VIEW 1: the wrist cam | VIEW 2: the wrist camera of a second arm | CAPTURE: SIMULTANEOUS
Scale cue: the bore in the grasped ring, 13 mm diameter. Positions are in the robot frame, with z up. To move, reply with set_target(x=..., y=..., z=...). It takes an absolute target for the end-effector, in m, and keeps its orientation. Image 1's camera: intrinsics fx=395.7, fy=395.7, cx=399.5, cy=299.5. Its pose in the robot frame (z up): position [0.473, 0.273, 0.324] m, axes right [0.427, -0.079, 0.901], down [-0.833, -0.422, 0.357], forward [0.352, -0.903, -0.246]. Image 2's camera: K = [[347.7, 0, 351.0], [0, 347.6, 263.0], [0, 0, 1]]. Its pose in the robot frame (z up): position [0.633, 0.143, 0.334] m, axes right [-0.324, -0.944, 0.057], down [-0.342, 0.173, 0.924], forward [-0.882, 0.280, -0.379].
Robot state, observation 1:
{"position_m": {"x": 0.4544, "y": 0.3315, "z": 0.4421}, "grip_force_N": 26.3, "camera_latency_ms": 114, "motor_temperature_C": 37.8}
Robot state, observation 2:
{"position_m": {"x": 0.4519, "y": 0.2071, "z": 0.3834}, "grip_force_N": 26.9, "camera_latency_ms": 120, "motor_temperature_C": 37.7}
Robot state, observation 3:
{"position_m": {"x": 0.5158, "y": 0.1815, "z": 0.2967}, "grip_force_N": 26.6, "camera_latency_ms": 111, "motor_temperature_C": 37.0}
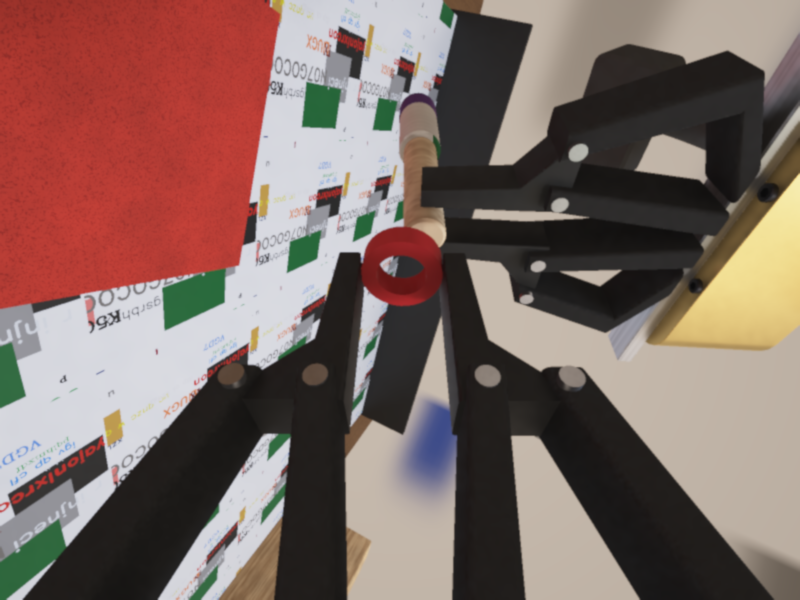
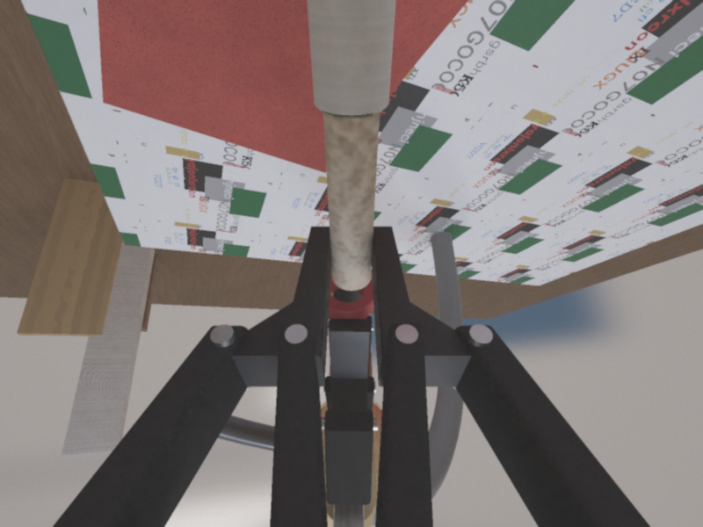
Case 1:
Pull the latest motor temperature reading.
37.0 C

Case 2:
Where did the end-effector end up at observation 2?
{"x": 0.4519, "y": 0.2071, "z": 0.3834}

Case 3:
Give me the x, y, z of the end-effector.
{"x": 0.5158, "y": 0.1815, "z": 0.2967}

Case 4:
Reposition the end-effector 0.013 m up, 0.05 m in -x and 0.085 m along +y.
set_target(x=0.4658, y=0.2665, z=0.3097)
